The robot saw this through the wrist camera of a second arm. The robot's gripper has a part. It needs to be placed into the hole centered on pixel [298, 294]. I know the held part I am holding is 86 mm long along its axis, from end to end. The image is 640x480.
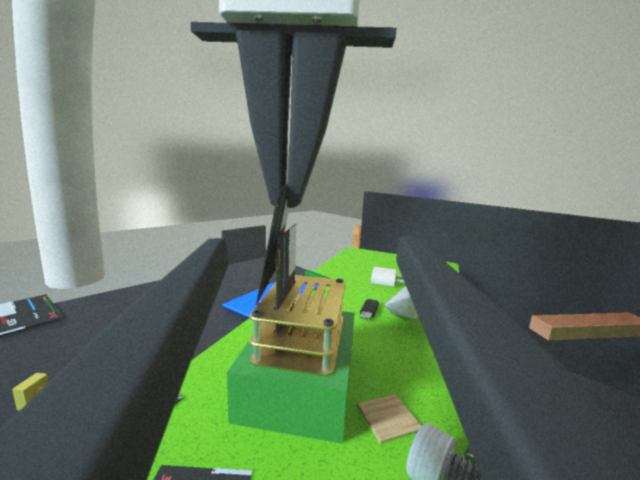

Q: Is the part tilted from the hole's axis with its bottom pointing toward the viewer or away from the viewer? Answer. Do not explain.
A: Away
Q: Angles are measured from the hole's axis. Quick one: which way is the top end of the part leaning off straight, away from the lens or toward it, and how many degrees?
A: Toward the lens, 11°
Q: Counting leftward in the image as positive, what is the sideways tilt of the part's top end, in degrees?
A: -10°
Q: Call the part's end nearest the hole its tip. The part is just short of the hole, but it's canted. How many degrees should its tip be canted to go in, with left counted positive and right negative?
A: -10°
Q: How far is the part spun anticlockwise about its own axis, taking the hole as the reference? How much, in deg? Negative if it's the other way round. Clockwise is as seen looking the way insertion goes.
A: 3
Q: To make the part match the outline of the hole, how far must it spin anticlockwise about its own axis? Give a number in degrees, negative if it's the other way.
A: -3
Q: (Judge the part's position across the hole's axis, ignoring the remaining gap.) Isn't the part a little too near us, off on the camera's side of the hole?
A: No
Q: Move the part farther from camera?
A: No
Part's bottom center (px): (266, 286)
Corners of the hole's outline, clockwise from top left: (304, 281), (307, 282), (291, 311), (287, 310)
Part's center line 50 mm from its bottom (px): (278, 229)
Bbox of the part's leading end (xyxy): [255, 271, 275, 304]
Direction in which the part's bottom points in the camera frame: [-0.24, 0.89, 0.39]
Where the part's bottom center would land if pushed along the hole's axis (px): (266, 290)
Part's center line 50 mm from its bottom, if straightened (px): (267, 224)
